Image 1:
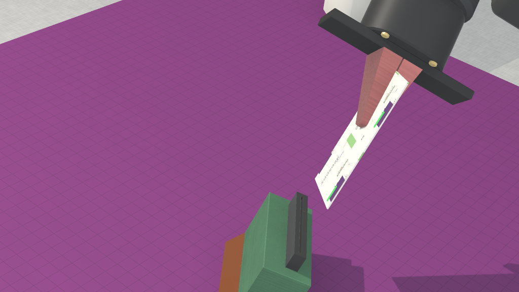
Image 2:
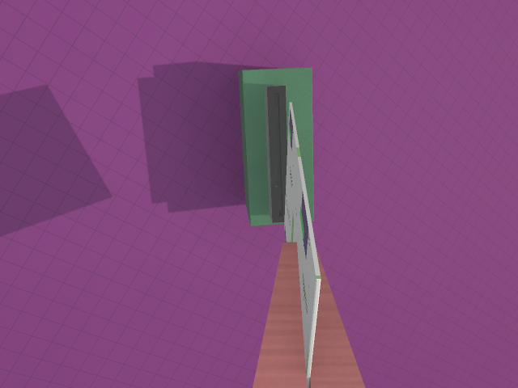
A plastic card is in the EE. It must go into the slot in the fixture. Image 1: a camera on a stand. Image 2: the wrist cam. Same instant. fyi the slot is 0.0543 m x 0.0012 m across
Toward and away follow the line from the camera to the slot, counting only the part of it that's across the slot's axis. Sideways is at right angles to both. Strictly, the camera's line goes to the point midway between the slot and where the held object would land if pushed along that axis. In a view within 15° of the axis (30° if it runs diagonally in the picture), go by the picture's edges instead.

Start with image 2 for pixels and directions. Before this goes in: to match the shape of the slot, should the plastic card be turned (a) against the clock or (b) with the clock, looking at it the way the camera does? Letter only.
a
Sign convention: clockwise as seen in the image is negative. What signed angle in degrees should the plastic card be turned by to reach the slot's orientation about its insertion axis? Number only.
2
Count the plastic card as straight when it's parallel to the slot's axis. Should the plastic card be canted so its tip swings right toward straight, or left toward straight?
Left
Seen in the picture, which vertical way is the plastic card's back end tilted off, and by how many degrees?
Down, 19°
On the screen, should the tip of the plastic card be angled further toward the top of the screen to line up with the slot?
No
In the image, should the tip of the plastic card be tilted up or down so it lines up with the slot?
down
